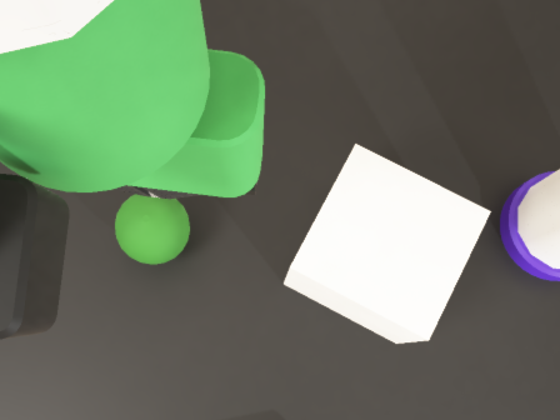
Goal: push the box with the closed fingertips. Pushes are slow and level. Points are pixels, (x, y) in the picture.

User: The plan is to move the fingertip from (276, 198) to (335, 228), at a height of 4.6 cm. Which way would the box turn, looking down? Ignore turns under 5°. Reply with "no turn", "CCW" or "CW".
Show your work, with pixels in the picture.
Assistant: In the picture, it goes mostly right.
The center of mass is at (377, 251).
The push's line passes through the center of mass.
Pushing right, through the center of mass, slides it with almost no turn.
Answer: no turn
